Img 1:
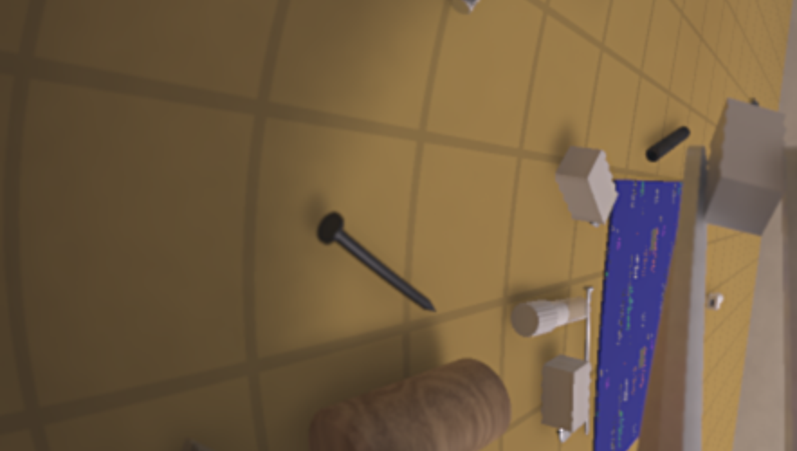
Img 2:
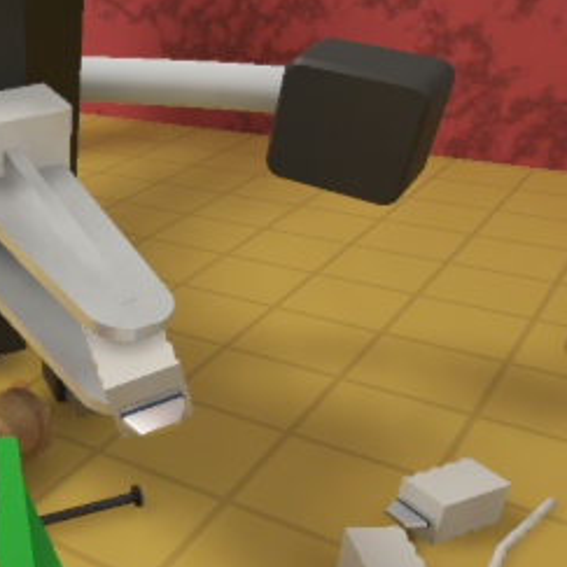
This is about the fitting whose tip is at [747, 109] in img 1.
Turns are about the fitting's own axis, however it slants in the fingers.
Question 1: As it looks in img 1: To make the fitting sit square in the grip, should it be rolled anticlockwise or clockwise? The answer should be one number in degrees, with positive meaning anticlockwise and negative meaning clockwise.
19
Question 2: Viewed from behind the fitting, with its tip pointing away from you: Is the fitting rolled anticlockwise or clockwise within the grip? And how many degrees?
Clockwise, 19 deg
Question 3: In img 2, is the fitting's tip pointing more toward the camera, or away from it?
Toward
